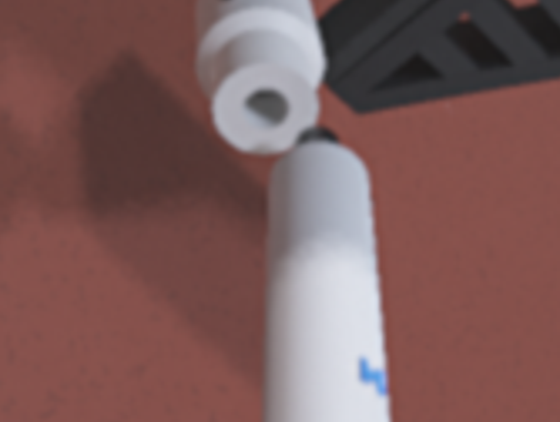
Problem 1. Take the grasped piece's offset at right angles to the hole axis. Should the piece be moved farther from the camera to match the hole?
No

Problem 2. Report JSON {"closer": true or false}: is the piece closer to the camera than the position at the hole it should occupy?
{"closer": false}

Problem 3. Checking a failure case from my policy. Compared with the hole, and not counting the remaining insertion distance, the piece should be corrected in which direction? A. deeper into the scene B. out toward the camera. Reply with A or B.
B

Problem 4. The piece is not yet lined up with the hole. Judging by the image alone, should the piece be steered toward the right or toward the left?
Toward the left

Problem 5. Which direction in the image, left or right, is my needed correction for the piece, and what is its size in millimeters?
Left, 4 mm

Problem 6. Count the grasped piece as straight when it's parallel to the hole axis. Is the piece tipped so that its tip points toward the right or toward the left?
Its tip points toward the right.

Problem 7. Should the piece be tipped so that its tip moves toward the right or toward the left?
Its tip should move toward the left.
